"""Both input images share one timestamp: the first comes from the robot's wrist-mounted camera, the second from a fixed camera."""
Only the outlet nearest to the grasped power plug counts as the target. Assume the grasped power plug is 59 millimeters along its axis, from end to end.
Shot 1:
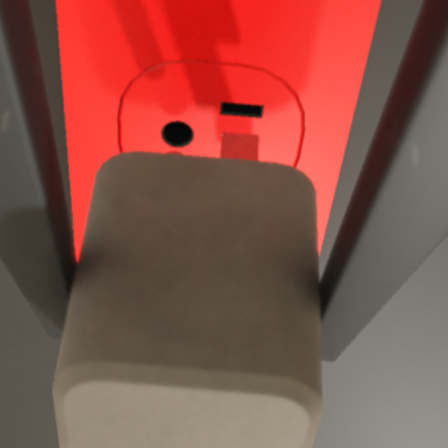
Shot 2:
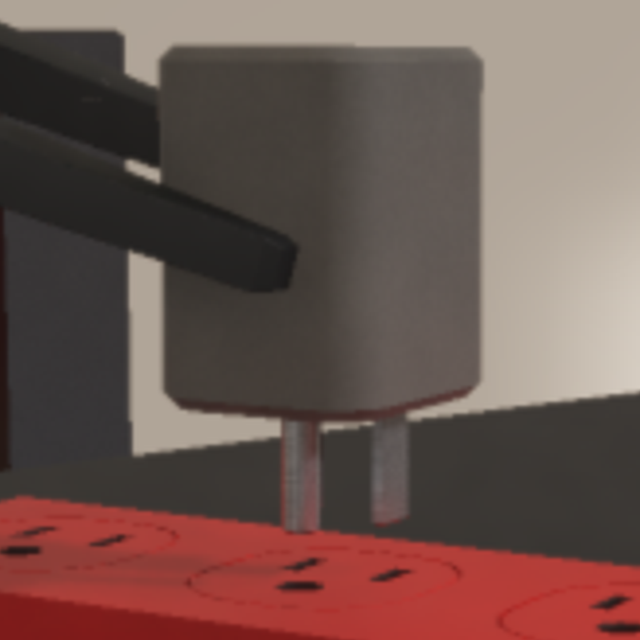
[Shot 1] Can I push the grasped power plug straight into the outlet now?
Yes. It's lined up and straight, so slide it straight in.
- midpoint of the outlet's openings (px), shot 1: [209, 137]
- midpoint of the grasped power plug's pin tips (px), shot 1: [207, 162]
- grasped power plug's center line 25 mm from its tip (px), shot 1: [198, 265]
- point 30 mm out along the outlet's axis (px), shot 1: [199, 256]
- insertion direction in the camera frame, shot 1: [0.07, -0.80, 0.60]
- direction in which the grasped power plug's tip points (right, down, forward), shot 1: [0.07, -0.80, 0.60]
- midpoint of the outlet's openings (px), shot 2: [325, 577]
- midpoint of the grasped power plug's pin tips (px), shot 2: [325, 523]
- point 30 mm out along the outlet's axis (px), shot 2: [324, 339]
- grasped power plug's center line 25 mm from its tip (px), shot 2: [325, 324]
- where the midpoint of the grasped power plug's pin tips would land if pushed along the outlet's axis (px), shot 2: [326, 577]
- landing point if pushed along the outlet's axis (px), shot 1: [209, 137]
